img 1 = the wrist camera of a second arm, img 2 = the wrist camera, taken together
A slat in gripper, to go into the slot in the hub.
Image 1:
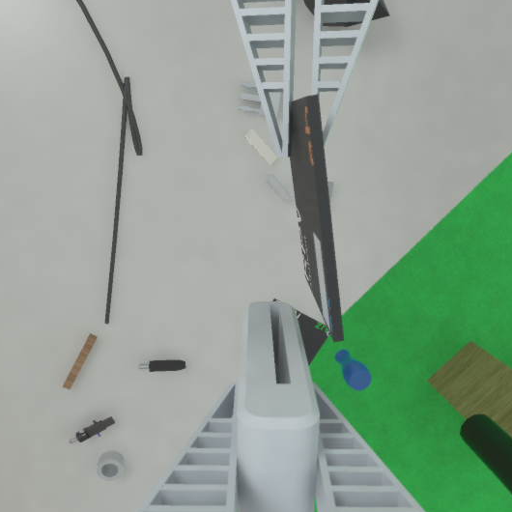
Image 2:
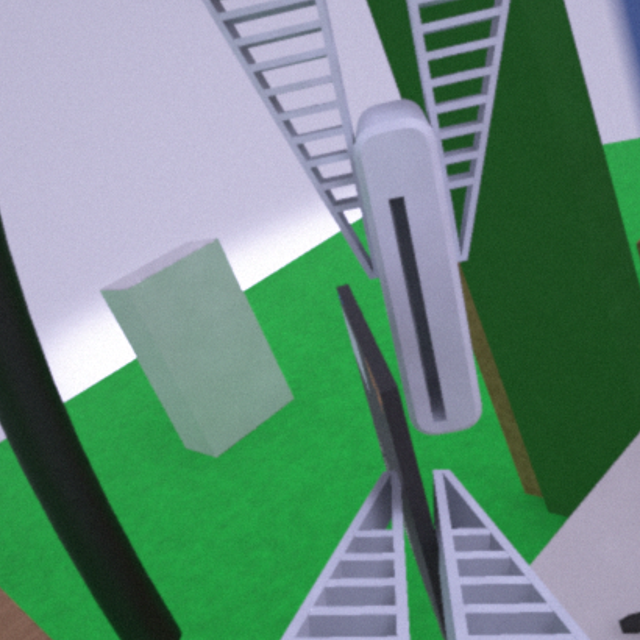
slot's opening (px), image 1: (278, 336)
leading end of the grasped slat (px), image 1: (321, 303)
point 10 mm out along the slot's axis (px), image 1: (278, 310)
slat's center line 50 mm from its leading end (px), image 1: (306, 176)
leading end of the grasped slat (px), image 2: (372, 395)
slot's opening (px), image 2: (419, 316)
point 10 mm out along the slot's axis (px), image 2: (421, 329)
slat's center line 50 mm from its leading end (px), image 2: (404, 480)
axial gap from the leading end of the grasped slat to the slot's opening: 5.9 mm
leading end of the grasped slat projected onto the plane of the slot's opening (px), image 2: (372, 386)
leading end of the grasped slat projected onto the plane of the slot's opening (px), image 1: (320, 317)

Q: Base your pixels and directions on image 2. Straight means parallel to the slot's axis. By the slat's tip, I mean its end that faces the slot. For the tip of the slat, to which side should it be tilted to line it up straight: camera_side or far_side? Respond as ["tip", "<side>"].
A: ["tip", "camera_side"]

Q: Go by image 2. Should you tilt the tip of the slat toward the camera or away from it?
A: toward

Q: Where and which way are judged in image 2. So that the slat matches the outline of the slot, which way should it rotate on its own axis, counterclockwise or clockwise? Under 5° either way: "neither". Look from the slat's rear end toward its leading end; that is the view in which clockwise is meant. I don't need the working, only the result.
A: neither

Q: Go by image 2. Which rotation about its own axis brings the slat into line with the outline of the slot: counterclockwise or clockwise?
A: clockwise

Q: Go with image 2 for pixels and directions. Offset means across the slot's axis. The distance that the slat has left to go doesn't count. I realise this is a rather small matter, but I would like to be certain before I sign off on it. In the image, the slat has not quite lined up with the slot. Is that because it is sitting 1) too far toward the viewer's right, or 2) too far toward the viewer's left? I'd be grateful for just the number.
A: 2

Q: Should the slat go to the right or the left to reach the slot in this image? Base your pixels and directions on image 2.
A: The right

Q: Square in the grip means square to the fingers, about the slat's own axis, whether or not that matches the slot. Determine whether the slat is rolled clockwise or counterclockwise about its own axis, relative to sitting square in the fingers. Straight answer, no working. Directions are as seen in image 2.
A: counterclockwise

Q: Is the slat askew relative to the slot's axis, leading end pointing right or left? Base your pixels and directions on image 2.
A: left

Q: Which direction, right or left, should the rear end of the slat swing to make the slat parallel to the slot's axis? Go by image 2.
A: left

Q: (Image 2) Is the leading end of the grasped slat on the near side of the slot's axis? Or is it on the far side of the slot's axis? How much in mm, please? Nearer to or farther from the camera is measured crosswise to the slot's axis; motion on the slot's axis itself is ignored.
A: far side, 21.6 mm

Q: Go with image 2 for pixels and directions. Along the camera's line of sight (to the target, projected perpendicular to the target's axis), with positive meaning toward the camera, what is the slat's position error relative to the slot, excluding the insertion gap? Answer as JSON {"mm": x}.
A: {"mm": -21.6}

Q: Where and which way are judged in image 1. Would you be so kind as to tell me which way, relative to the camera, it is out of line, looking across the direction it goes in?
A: Away from the camera
